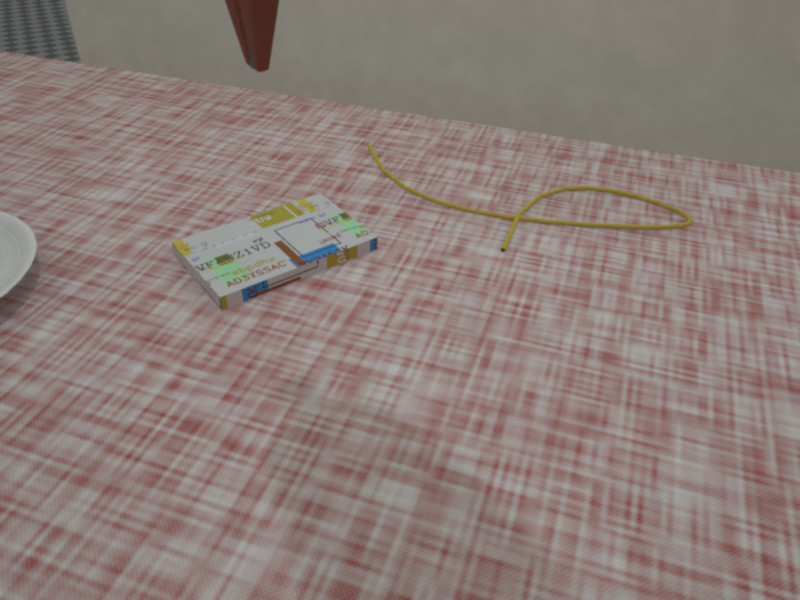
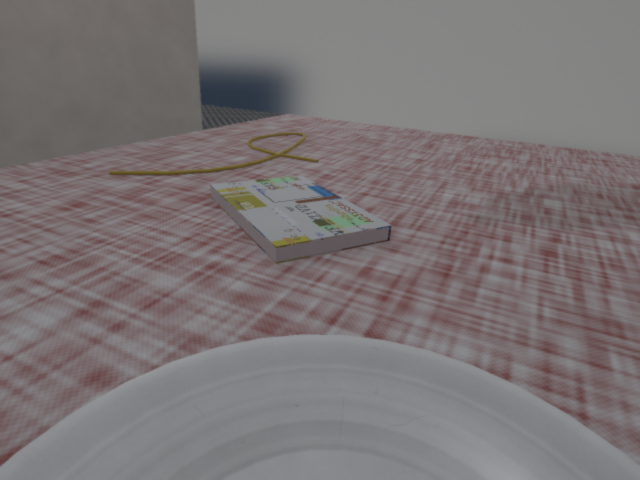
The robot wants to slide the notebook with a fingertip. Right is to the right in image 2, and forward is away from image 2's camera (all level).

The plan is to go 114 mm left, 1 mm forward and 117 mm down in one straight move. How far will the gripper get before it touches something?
All the way
